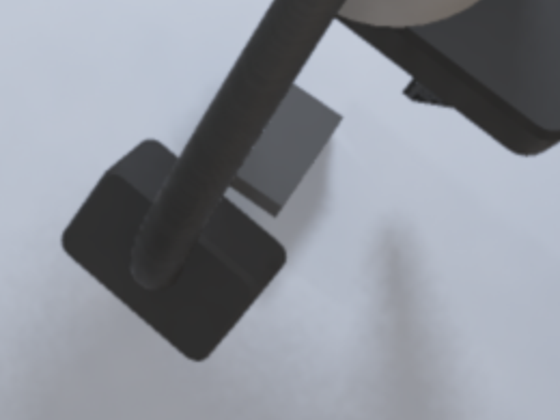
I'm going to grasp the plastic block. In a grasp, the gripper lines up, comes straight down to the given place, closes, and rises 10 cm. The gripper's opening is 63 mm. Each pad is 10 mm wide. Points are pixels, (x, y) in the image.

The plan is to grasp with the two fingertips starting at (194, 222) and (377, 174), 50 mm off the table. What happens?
The fingers miss it, and close on air.
